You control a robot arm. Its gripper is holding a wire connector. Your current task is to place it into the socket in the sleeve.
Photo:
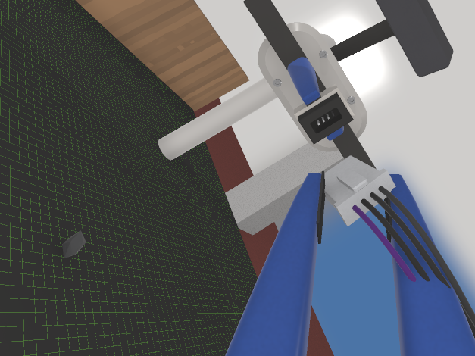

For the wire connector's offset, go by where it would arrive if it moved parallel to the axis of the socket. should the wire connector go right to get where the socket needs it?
yes

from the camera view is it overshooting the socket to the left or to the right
to the left

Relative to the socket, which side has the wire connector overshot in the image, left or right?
Left

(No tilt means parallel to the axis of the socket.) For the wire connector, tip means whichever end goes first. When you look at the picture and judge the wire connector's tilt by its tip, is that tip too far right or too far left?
The tip is too far left.

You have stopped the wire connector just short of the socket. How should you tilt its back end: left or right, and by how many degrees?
Left, 14.2°

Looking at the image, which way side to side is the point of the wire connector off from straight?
Left

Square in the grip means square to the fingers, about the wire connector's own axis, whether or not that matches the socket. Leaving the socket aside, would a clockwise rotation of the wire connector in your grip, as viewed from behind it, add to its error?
No

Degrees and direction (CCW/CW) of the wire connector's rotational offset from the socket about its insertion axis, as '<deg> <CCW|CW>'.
3.2 CW

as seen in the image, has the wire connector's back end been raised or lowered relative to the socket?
it's been raised.

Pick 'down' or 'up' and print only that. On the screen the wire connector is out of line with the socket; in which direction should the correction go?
up

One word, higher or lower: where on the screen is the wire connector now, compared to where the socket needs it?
lower

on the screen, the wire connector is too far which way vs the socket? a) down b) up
a
